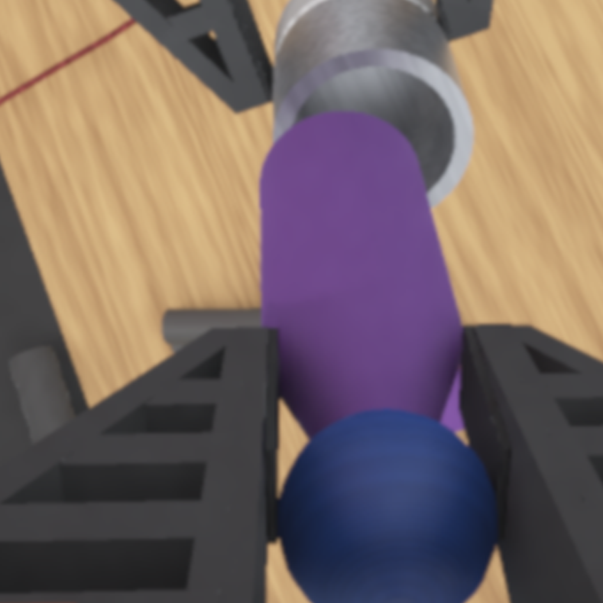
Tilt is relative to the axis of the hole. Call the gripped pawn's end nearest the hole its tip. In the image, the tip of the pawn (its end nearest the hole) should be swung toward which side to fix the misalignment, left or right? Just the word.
right
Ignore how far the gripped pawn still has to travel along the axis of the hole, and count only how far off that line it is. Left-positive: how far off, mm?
4.2 mm
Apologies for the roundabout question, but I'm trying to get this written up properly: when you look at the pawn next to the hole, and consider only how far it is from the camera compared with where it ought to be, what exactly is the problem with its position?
It's too close to the camera
